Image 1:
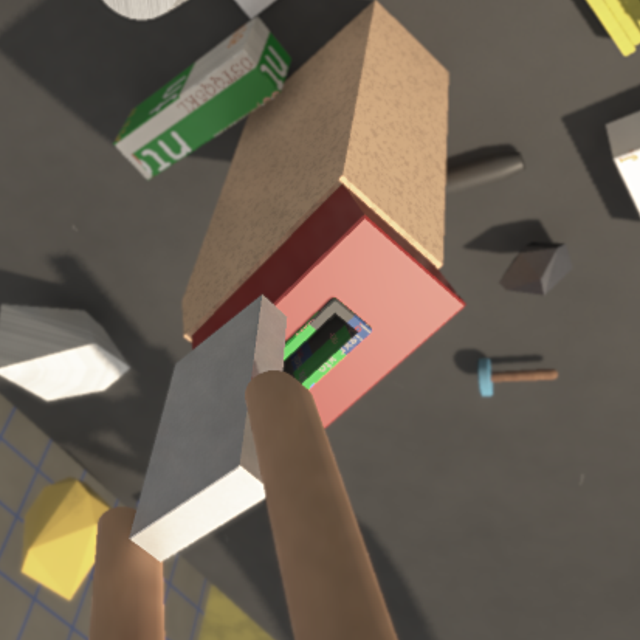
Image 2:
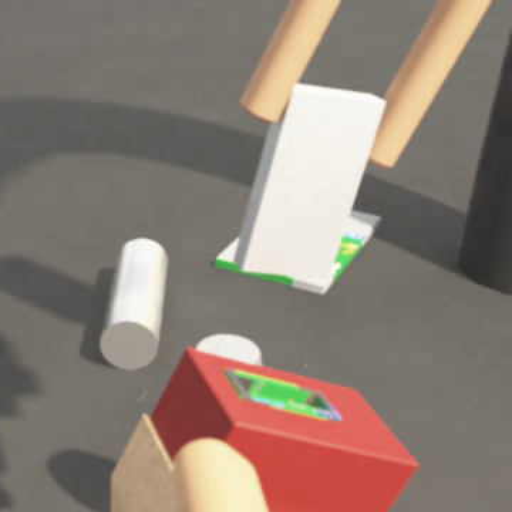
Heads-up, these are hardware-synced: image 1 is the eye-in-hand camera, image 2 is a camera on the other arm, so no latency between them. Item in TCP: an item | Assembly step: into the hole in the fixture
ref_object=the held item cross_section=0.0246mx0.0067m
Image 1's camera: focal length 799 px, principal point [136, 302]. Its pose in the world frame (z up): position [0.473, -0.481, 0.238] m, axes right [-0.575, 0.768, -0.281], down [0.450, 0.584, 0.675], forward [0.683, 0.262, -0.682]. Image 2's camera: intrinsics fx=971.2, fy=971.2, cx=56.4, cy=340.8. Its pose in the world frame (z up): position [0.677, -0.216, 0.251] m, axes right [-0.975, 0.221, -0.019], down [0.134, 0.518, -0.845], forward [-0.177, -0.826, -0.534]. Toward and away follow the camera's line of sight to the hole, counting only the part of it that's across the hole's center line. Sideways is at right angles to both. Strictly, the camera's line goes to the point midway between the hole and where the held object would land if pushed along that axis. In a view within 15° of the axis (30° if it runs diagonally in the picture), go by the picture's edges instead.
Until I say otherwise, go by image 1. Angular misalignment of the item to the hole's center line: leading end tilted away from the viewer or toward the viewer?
toward

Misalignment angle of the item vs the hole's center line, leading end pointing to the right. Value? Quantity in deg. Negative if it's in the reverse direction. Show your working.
Leading end at [229, 340]
30 mm back along its center line: [211, 442]
If it were straight, that would be at [244, 427]
The difference has a component of 36.6 px to the left
At about 6.05 px/mm, that's 36.6 / 6.05 = 6.0 mm
Its tail end leans asin(6.0 / 30) = 12° that way, so its leading end points to the right
So: 12

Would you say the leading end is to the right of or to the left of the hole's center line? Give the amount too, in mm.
left, 14.6 mm

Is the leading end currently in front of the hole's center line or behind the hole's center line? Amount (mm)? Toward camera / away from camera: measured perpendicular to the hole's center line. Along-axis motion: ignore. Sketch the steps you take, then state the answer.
Image 1: leading end at [229, 340], hole at [306, 359]
Image 2: leading end at [280, 270], hole at [283, 393]
Let g be the gap along the axis, d the offset away from image 1's camera, and s the offset to the right in image 1
s ≈ -14.6 mm
In image 1 it looks -8.1 mm out along the axis: 0.52 g + 0.85 d + 0.06 s = -8.1
In image 2 it looks 27.4 mm out along the axis: 0.93 g - 0.36 d + 0.03 s = 27.4
Solving: g = 21.5 mm, d = -21.7 mm
So: in front, 21.7 mm

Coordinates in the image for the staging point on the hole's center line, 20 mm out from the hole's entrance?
[322, 408]

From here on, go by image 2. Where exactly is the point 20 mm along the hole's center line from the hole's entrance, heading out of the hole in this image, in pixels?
[323, 325]

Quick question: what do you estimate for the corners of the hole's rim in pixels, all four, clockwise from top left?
[234, 374], [317, 394], [331, 412], [246, 391]

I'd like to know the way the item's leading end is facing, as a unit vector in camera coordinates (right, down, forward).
[-0.17, 0.88, 0.43]

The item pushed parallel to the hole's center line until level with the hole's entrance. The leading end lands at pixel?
[242, 338]

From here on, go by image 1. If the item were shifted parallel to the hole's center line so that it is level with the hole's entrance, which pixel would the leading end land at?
[221, 294]

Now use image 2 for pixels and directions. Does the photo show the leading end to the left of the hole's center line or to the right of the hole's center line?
left

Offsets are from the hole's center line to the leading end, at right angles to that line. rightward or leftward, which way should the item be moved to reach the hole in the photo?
rightward
